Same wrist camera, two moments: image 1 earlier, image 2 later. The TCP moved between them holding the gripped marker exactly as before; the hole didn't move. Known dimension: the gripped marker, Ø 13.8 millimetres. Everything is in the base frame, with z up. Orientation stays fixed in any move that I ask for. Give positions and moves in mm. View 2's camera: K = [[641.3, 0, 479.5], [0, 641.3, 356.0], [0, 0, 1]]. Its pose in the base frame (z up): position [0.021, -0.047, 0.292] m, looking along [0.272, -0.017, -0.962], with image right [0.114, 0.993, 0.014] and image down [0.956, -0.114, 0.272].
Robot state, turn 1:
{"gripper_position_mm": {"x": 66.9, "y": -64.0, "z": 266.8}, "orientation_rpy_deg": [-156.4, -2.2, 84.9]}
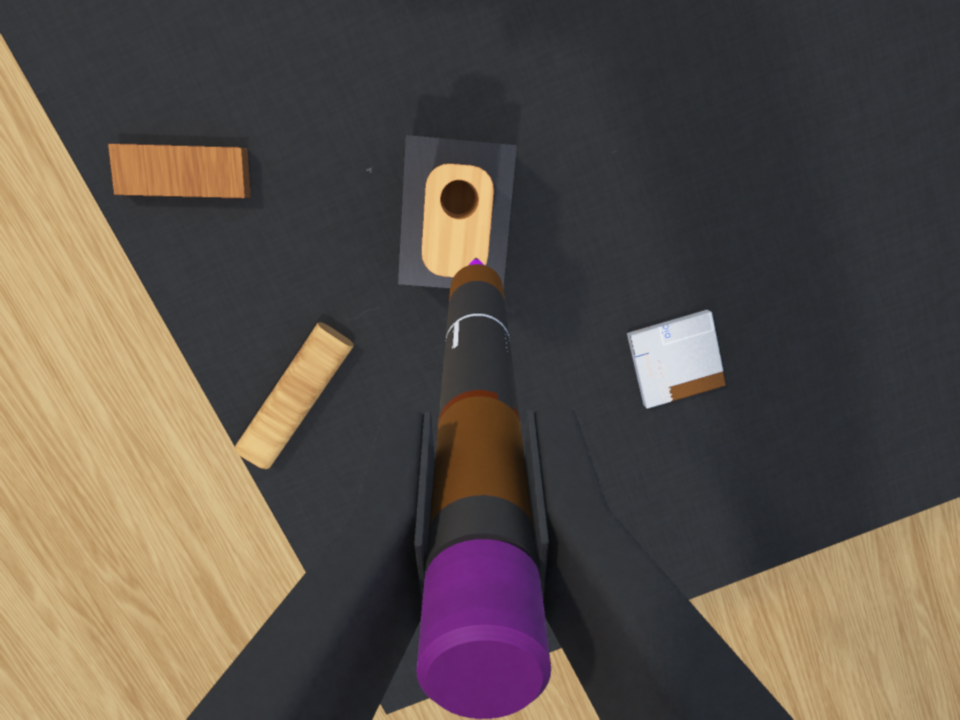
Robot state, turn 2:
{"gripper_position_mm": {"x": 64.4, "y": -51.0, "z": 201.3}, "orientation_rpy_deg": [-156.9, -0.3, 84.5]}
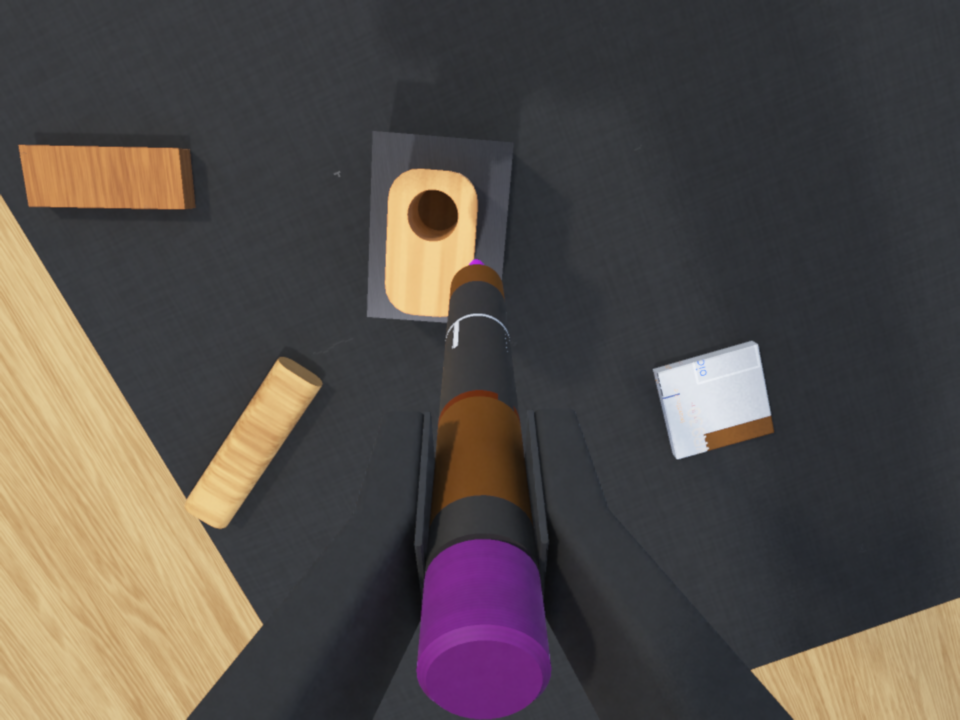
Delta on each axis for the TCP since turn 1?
{"x": -2.5, "y": 13.0, "z": -65.5}
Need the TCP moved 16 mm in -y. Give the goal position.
{"x": 64.4, "y": -67.0, "z": 201.3}
